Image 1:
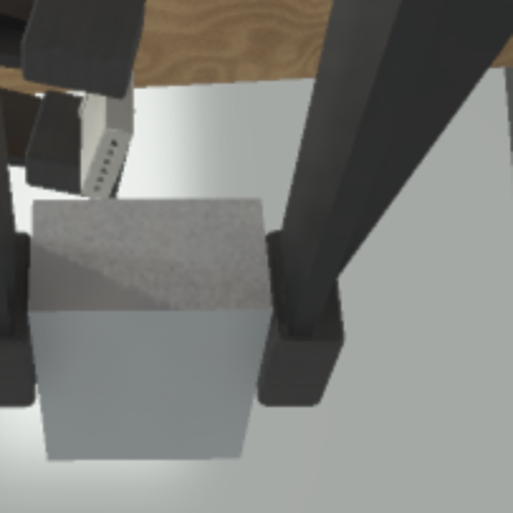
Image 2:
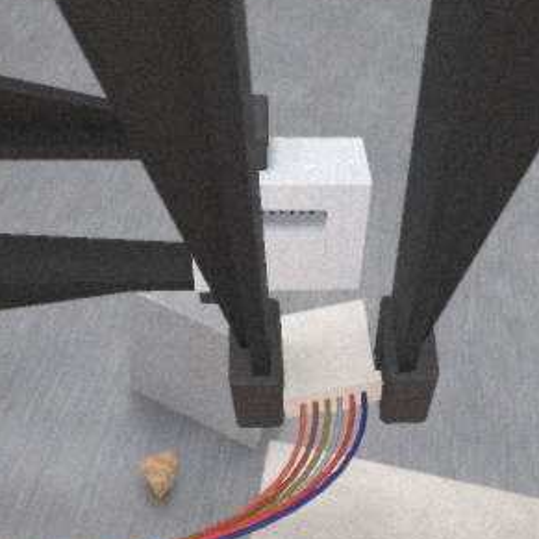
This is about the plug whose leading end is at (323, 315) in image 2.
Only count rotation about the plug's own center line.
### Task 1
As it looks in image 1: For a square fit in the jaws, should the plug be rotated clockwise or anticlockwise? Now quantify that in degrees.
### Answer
12 deg anticlockwise

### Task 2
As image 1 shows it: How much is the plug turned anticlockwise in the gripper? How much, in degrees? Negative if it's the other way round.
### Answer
-12

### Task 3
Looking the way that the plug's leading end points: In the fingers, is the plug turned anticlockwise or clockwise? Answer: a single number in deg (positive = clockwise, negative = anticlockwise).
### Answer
-12

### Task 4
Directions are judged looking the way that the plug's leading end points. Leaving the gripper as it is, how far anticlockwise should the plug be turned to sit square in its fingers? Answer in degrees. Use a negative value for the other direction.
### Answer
-12
